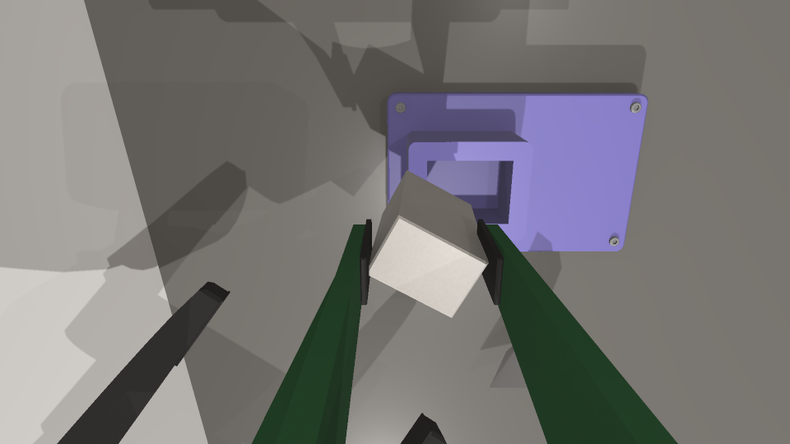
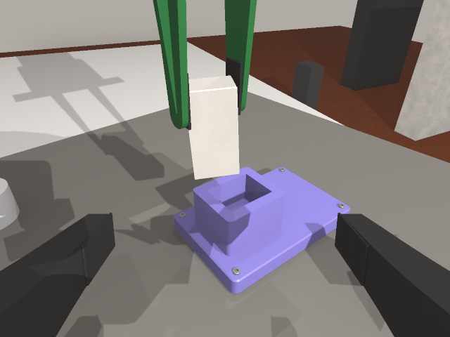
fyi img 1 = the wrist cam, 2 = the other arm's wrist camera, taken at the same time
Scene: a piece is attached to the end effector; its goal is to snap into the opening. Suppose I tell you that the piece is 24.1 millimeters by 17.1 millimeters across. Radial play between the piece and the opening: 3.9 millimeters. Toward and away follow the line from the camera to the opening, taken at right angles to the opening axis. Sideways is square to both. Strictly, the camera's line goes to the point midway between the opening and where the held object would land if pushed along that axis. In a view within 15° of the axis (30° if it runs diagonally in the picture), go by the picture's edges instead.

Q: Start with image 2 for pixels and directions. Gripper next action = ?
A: Swing the piece's rear end 3° right, pivoting on its tip. Roll it 28° counterclockwise, as seen from its rear end. Move the piece 14 mm right and 10 mm to the far side. Then guide it straight in.
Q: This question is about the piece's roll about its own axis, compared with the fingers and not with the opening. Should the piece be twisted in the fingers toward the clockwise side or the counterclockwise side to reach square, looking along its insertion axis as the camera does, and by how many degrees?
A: the counterclockwise side, 28 degrees
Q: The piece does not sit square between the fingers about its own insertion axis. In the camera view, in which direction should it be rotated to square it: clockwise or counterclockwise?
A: Counterclockwise
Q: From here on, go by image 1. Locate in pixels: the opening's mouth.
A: (468,193)
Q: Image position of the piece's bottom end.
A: (426,208)
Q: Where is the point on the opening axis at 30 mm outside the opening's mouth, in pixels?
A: (482,218)
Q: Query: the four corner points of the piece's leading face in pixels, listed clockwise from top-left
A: (407,171), (468,204), (444,244), (384,212)
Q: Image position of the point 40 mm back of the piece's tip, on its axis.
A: (426,254)
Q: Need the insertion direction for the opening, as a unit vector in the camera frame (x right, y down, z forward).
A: [0.00, -0.33, 0.94]
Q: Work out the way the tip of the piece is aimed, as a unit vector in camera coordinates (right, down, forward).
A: [0.06, -0.32, 0.95]
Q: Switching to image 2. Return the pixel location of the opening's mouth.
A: (239,191)
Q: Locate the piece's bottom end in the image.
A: (215,168)
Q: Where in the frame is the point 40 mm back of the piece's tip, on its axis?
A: (210,100)
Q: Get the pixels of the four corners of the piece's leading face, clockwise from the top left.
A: (193,163), (233,158), (238,174), (195,179)
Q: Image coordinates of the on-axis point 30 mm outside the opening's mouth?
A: (241,149)
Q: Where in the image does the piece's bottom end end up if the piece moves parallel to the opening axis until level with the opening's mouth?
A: (215,200)
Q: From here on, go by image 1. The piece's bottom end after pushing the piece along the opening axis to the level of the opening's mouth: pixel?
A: (422,190)
